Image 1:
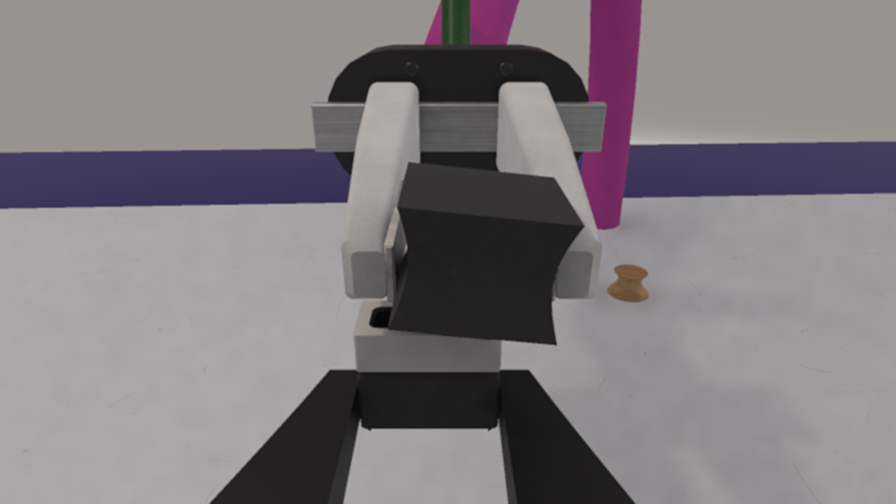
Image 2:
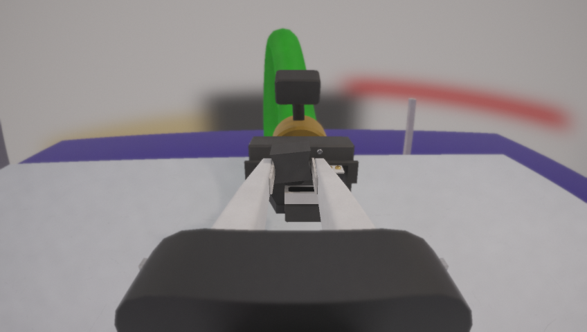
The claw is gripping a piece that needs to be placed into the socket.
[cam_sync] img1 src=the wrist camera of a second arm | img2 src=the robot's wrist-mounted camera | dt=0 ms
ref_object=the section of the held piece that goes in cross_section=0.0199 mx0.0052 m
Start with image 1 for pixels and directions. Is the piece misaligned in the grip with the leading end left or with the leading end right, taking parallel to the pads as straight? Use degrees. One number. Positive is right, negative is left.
-6
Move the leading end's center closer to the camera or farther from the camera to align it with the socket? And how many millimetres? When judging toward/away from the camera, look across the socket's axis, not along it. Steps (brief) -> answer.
Image 1: leading end at [465, 333], socket at [428, 317]
Image 2: leading end at [294, 184], socket at [304, 189]
Let g be the gap along the axis, d the offset away from image 1's camera, and s the offset to the right in image 1
s ≈ 6.9 mm
In image 1 it looks -3.2 mm out along the axis: 0.85 g + 0.52 d - 0.02 s = -3.2
In image 2 it looks 3.4 mm out along the axis: 0.91 g - 0.42 d - 0.02 s = 3.4
Solving: g = 0.7 mm, d = -7.0 mm
Answer: 7.0 mm farther
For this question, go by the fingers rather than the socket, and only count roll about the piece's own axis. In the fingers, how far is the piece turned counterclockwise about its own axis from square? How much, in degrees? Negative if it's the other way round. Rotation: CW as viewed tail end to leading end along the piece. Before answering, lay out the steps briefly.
Across its leading end, its midline runs from [438, 331] to [491, 336]
Square in the fingers, that would run from [438, 331] to [491, 336]
So it's rolled about 0°
Answer: 0
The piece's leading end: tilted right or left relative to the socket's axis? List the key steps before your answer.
Leading end at [465, 333]
20 mm back along its center line: [479, 233]
If it were straight, that would be at [466, 233]
The difference has a component of 12.8 px right
At about 5.97 px/mm, that's 12.8 / 5.97 = 2.1 mm
Its tail end leans asin(2.1 / 20) = 6° that way, so its leading end points left
Answer: left
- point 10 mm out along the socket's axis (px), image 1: [427, 271]
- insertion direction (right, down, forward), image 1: [0.00, 0.91, 0.42]
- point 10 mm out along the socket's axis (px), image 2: [304, 176]
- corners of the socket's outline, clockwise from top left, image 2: [289, 187], [319, 187], [320, 191], [289, 191]
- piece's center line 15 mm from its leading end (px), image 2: [292, 164]
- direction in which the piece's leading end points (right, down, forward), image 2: [0.11, 0.93, 0.35]
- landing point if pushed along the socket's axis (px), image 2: [294, 185]
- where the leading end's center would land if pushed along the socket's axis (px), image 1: [465, 337]
